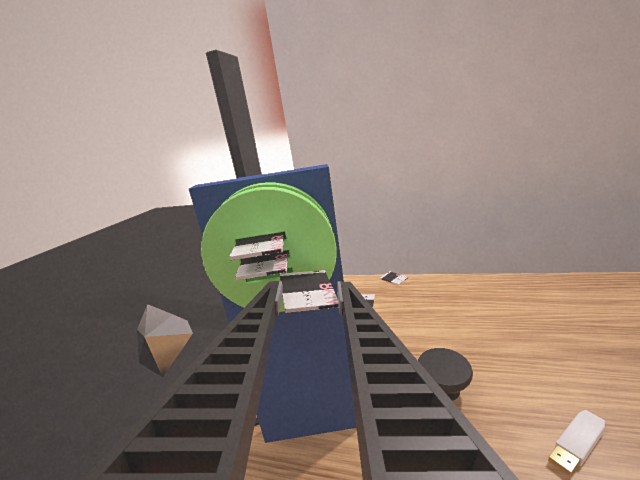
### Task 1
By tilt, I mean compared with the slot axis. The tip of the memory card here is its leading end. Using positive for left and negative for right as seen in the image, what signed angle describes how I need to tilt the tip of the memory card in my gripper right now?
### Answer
-7°

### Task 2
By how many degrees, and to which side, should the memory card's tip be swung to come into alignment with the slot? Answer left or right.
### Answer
7 degrees, right

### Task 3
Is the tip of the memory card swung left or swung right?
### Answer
It's swung left.

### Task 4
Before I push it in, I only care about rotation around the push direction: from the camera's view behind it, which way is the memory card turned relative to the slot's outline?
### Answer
Clockwise

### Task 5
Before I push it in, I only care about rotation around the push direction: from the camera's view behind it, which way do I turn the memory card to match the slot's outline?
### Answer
Counterclockwise

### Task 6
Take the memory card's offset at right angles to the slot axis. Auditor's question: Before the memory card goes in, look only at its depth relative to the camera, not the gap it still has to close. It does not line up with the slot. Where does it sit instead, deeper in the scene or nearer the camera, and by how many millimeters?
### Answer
Nearer the camera, 4.6 mm

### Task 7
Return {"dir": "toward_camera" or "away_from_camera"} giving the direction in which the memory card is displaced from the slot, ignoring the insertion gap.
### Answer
{"dir": "toward_camera"}

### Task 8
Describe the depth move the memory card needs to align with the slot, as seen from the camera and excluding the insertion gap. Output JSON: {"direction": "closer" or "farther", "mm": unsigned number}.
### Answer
{"direction": "farther", "mm": 4.6}

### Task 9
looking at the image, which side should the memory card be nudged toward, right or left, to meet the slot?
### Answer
left

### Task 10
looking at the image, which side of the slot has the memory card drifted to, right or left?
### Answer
right

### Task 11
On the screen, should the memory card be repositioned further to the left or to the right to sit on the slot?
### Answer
It should be repositioned further to the left.
